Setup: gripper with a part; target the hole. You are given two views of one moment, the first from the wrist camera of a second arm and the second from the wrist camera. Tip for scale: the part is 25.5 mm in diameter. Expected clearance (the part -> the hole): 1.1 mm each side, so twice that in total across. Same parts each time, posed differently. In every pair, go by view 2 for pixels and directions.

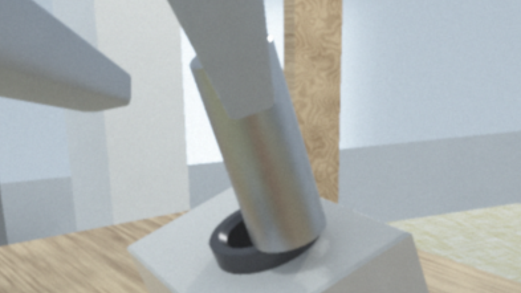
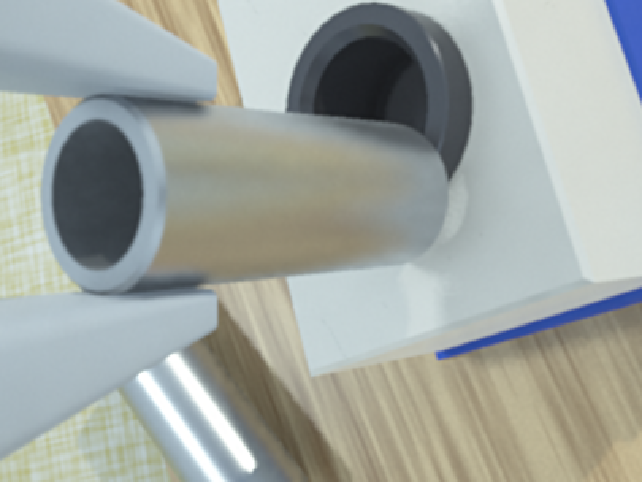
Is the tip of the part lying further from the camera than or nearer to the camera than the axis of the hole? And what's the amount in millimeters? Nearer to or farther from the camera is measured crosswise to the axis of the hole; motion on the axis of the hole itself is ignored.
nearer, 9.1 mm
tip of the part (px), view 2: [388, 194]

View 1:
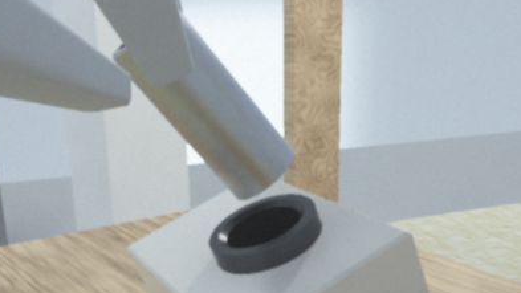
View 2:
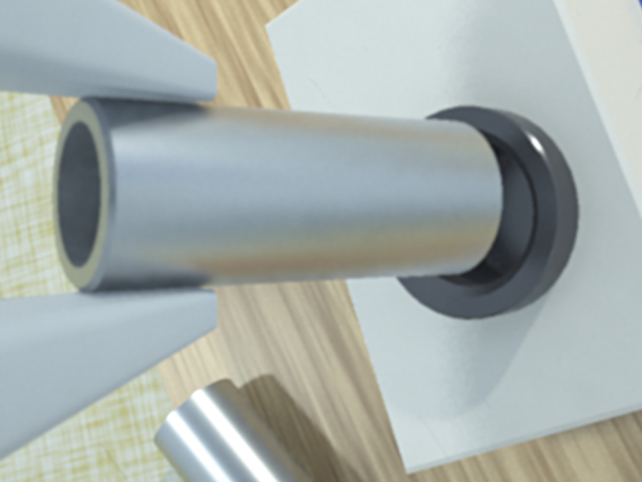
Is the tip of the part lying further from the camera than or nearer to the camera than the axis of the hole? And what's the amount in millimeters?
nearer, 7.4 mm
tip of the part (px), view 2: [449, 197]

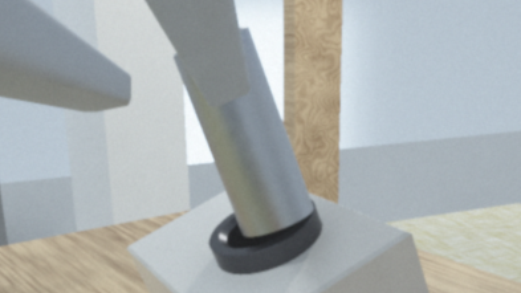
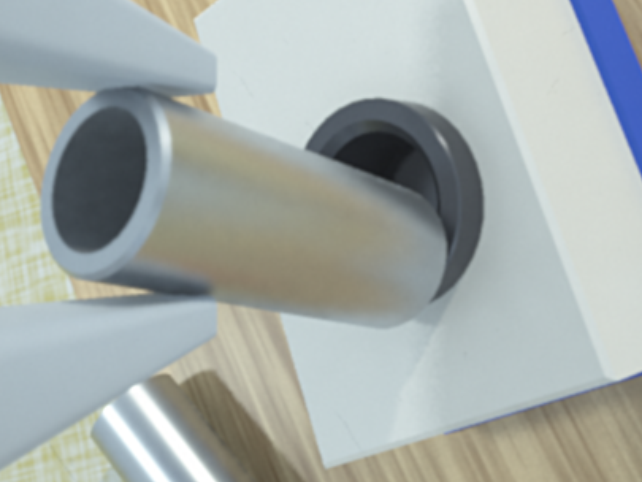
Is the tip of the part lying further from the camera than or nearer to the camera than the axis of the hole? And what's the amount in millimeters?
nearer, 5.4 mm
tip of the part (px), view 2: [385, 257]

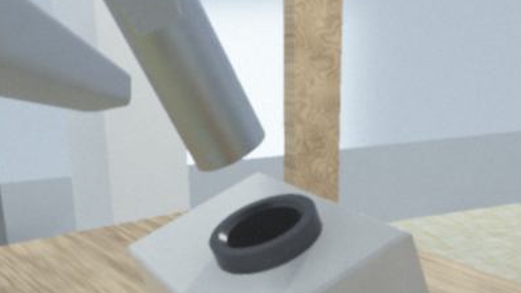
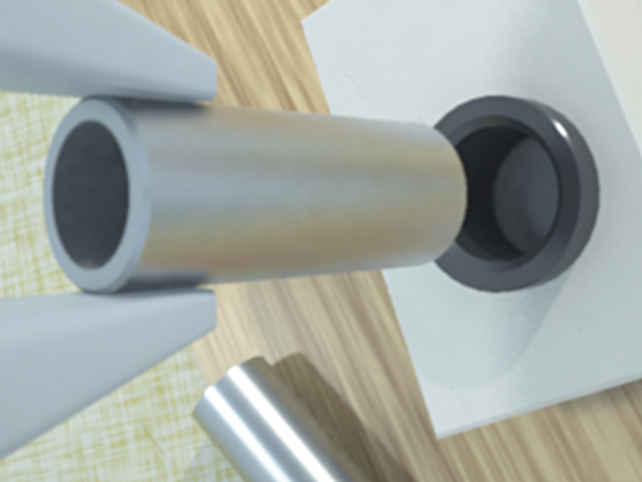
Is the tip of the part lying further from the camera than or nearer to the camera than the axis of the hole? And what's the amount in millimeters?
0.0 mm
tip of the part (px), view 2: [407, 194]

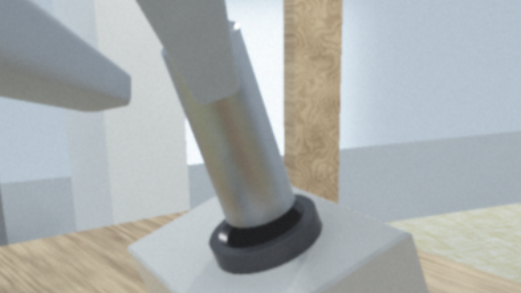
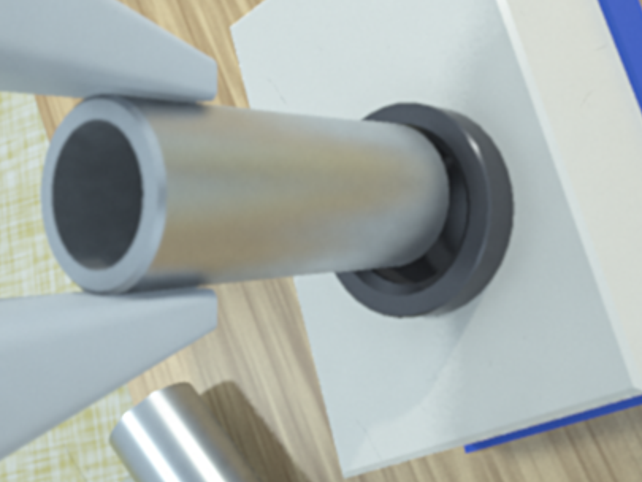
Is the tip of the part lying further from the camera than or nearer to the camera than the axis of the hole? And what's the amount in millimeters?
nearer, 1.4 mm
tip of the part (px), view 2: [388, 194]
